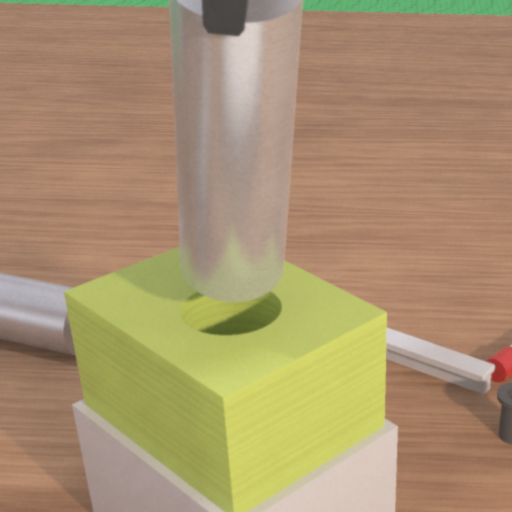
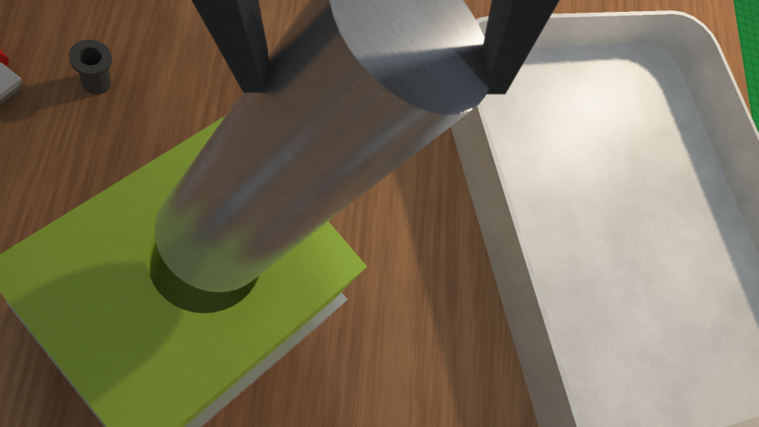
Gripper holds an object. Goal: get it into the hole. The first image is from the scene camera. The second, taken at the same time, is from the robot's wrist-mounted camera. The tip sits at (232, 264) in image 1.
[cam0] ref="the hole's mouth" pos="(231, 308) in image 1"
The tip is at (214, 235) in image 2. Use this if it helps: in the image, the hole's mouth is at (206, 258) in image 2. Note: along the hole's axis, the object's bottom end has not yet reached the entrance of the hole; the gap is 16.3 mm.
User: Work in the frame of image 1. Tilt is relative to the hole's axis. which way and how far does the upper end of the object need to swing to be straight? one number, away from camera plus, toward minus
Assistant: +17°
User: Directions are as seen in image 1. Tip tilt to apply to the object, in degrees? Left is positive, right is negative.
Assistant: -4°
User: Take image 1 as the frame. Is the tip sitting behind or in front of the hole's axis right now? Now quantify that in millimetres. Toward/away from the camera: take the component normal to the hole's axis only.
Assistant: 1.7 mm in front
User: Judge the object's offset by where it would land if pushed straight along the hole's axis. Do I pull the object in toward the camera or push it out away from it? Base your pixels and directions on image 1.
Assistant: Push it out away from the camera, 1.7 mm.
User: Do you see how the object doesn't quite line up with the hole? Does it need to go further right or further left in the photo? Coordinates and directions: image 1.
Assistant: It needs to go further left.
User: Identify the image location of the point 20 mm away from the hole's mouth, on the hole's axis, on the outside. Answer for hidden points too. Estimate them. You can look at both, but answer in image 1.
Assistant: (226, 251)
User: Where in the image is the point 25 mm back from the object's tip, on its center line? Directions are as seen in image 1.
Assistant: (233, 201)
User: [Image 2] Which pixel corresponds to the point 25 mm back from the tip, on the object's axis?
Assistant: (251, 197)
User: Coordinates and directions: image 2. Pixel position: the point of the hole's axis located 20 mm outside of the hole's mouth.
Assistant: (208, 236)
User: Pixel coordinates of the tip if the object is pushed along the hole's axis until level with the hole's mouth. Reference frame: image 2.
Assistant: (212, 253)
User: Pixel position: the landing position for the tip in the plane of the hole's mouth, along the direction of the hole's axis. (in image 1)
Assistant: (236, 310)
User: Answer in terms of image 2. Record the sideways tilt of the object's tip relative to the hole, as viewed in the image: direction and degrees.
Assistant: Left, 17°
